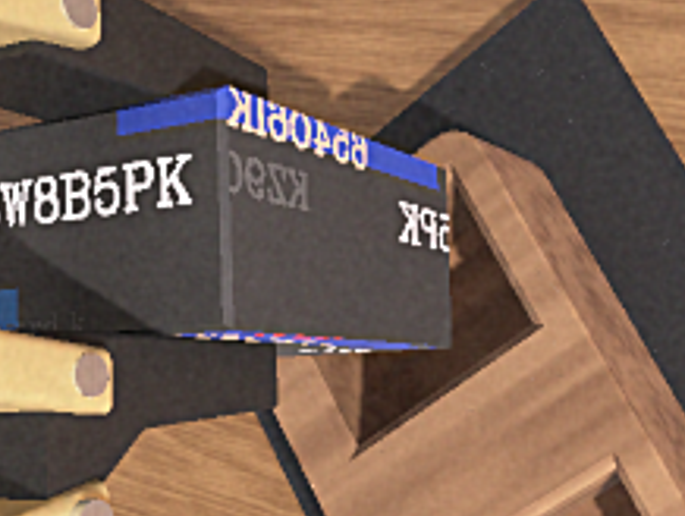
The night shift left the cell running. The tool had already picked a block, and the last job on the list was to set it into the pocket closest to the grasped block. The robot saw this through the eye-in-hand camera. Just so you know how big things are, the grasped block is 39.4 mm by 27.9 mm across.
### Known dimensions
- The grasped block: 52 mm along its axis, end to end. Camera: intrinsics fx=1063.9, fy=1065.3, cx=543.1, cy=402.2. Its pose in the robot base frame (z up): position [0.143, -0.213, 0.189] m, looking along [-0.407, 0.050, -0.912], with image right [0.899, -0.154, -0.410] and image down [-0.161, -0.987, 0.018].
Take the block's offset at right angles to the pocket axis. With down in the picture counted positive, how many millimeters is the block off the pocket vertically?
-6.6 mm

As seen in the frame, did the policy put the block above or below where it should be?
Above

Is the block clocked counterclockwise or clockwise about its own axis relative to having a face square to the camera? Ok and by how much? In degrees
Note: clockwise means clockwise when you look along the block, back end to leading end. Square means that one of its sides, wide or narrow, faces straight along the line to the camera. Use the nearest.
counterclockwise, 13°

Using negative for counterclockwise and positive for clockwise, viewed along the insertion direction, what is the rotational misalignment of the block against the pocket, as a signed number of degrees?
+29°

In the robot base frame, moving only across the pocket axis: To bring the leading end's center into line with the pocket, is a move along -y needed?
yes

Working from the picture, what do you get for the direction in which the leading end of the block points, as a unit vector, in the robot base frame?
[0.00, -0.01, -1.00]

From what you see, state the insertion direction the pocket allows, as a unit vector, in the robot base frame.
[0.00, 0.00, -1.00]

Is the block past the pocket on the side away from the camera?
Yes

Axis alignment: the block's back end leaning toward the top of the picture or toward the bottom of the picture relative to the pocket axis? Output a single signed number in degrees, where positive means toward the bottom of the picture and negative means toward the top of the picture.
0

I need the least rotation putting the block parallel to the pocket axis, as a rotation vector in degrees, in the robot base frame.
[0, 0, 0]

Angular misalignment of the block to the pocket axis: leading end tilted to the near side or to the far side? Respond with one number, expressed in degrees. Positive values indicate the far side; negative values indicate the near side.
0

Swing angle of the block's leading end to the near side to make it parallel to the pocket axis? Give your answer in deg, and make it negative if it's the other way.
0

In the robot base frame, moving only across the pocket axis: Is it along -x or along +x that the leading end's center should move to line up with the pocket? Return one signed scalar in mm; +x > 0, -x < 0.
2.1
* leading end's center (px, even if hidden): (347, 269)
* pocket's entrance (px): (397, 315)
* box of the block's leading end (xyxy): [254, 176, 449, 353]
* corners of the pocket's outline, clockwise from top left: (281, 308), (446, 177), (528, 322), (351, 447)
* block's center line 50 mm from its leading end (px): (110, 226)
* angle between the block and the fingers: 1°
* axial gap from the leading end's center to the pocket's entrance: 10.2 mm
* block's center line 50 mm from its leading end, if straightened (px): (111, 229)
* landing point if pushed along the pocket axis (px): (381, 274)
